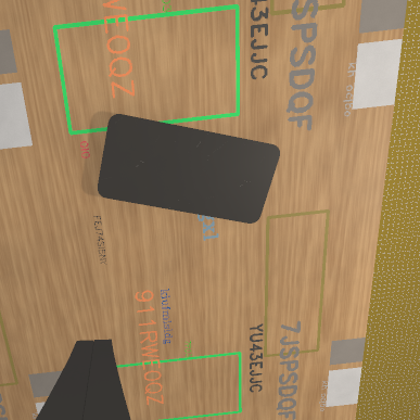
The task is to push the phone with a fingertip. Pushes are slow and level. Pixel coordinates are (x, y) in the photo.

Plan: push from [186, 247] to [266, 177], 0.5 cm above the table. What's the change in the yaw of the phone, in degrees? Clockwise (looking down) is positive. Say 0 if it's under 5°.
-28
